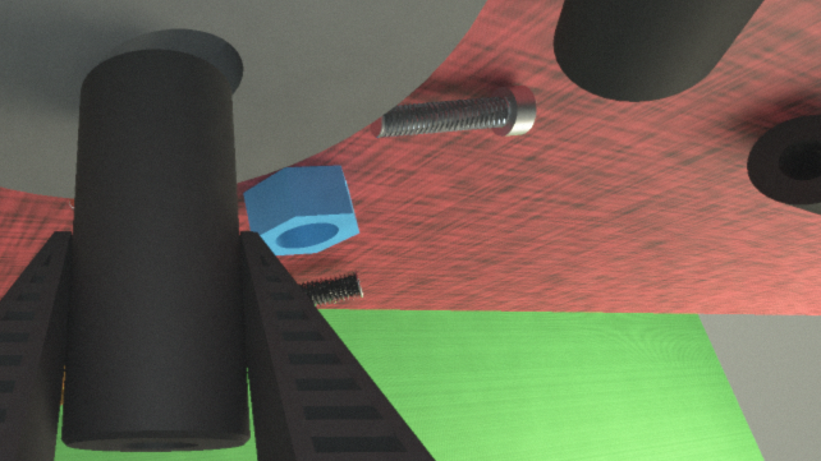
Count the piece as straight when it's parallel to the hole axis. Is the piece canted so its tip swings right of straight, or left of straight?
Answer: Right

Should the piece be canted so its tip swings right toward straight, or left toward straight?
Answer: Left

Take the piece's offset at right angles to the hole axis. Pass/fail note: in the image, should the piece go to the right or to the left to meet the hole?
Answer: To the right

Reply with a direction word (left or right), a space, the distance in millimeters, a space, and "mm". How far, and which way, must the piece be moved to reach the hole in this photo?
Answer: right 3.3 mm

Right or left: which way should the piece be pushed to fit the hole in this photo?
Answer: It should be pushed to the right.

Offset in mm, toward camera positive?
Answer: -1.0 mm

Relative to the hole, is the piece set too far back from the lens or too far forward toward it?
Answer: Too far back from the lens, 1.0 mm.

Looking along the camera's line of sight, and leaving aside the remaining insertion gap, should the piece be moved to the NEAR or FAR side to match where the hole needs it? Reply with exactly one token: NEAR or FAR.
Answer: NEAR
